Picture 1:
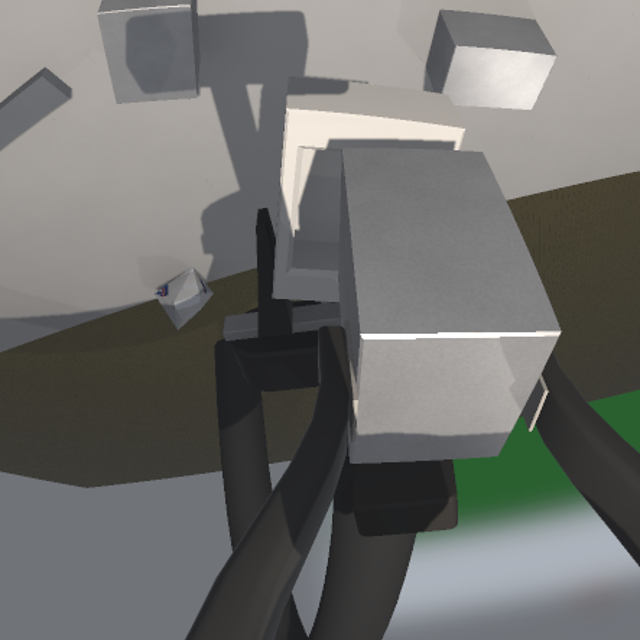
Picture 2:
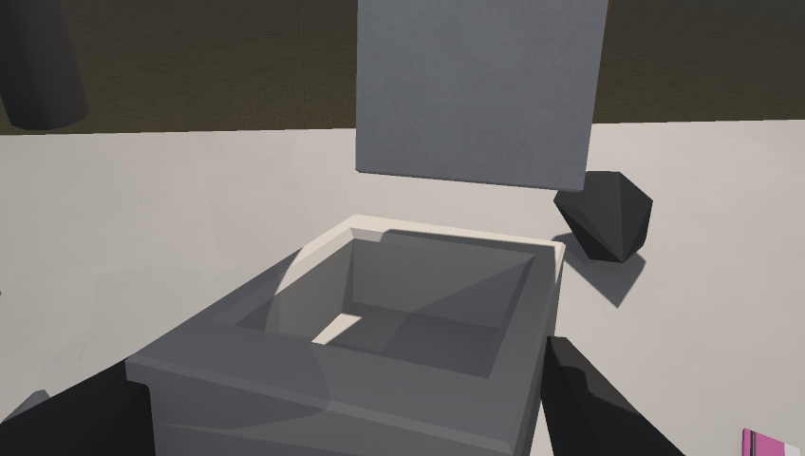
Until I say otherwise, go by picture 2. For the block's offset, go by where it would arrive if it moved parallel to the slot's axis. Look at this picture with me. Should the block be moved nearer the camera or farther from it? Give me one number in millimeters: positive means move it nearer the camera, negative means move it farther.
+16.2 mm

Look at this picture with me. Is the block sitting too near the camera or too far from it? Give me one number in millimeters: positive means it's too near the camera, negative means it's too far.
-16.2 mm

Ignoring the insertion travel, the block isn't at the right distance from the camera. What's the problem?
It's too far from the camera.

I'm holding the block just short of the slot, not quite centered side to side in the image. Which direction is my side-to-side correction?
Leftward.

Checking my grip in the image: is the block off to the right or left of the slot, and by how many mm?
Right, 14.7 mm
